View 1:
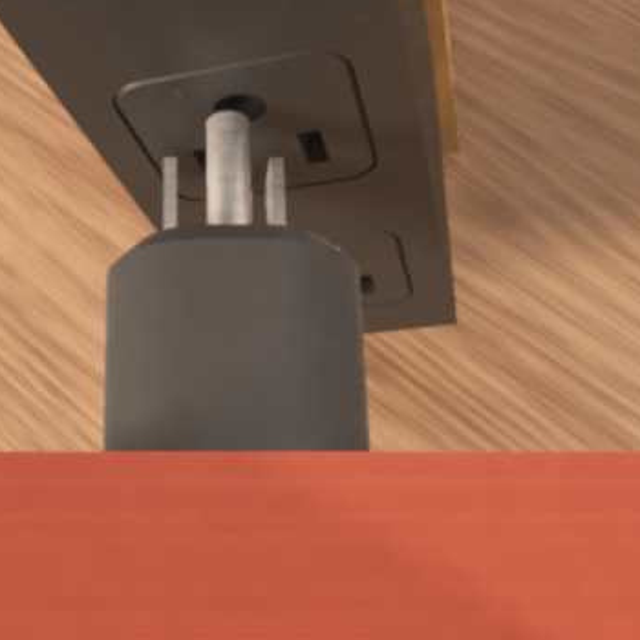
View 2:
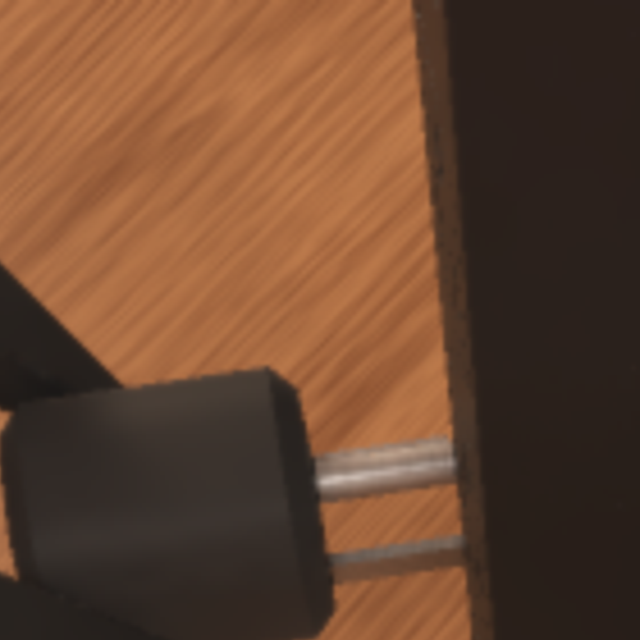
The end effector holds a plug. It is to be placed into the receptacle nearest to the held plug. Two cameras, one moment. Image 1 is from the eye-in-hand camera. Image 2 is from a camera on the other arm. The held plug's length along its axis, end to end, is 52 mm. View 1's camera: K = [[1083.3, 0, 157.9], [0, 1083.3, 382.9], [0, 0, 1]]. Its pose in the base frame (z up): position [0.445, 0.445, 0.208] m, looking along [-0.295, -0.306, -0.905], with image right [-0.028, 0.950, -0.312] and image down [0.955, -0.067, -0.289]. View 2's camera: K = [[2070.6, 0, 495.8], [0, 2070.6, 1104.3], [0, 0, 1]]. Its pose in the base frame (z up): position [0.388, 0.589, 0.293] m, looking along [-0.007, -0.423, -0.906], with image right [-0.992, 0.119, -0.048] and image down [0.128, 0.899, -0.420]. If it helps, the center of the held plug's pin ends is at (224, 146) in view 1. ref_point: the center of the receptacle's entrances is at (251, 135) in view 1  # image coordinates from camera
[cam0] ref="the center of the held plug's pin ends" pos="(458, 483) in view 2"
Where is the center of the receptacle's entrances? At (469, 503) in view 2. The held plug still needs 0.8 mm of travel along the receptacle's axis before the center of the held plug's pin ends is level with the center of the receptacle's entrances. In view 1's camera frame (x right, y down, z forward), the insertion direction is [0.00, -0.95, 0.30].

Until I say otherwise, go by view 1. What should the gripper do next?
Roll the plug 18 deg counterclockwise, as seen from its tail end. Shift the plug 0.32 cm right and 0.08 cm closer to the camera. Then guide it straight in.
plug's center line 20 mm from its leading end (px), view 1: (227, 304)
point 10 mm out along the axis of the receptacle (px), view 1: (254, 212)
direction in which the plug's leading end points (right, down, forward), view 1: [0.00, -0.95, 0.30]
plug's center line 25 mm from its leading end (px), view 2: (253, 513)
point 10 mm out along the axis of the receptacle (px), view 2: (386, 515)
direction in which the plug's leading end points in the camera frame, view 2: [0.99, -0.15, 0.02]
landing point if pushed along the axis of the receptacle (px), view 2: (465, 482)
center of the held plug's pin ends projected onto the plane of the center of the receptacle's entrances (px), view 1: (224, 139)
